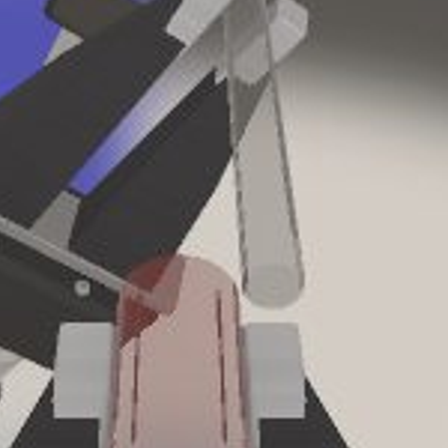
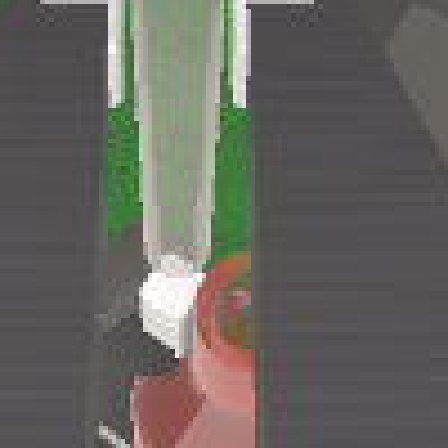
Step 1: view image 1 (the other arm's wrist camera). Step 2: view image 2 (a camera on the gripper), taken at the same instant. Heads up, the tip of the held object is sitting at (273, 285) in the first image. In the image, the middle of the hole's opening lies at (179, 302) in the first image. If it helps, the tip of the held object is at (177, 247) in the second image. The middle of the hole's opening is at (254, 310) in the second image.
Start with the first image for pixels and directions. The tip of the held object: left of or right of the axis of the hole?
Right
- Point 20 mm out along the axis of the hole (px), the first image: (179, 230)
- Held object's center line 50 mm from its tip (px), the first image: (257, 129)
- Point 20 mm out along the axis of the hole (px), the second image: (260, 274)
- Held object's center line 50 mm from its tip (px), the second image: (177, 131)
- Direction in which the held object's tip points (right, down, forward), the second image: [0.00, 0.48, 0.88]
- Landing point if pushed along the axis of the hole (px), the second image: (177, 254)
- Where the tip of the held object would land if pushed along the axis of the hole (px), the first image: (275, 299)
